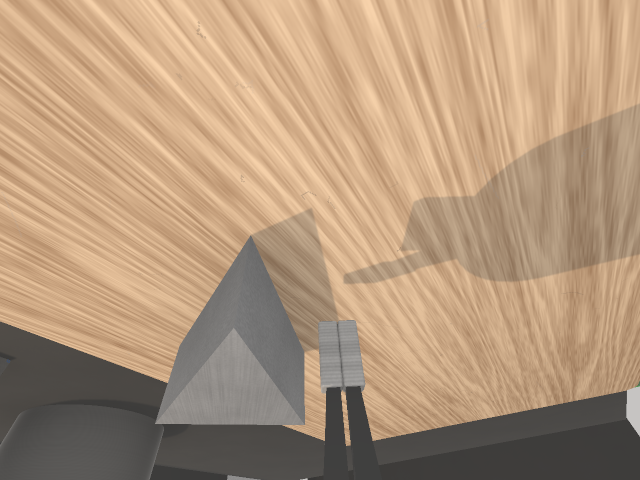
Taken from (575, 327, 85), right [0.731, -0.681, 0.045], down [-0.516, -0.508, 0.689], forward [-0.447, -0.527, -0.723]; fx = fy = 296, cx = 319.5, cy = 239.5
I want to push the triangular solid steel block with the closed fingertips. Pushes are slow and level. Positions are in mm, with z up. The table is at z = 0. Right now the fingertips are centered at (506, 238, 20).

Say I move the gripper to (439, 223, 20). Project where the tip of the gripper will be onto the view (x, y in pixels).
(264, 381)

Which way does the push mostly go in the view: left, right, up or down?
left

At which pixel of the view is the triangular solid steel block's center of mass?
(240, 357)

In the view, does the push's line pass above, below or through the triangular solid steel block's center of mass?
Below it

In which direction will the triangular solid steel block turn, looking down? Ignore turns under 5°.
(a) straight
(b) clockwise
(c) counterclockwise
b

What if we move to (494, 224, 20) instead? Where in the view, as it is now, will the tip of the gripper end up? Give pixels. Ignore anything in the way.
(337, 346)
